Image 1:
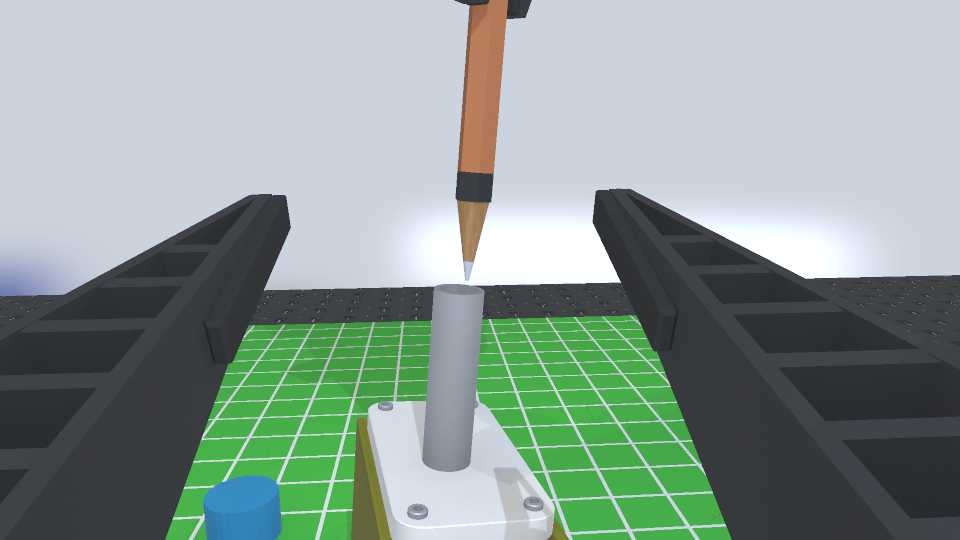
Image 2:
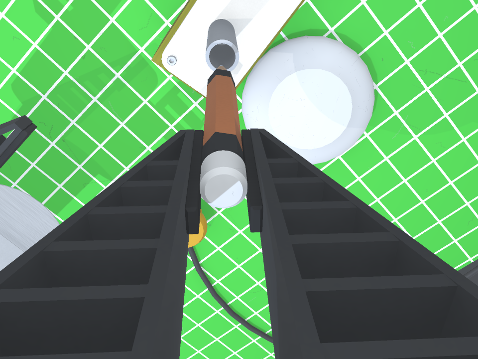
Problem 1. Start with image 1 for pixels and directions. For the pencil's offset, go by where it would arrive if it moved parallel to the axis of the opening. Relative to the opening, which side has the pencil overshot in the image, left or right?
Right
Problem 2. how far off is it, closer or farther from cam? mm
closer, 2 mm
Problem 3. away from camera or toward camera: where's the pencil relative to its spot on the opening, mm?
toward camera, 2 mm
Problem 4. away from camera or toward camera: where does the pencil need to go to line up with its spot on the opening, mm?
away from camera, 2 mm
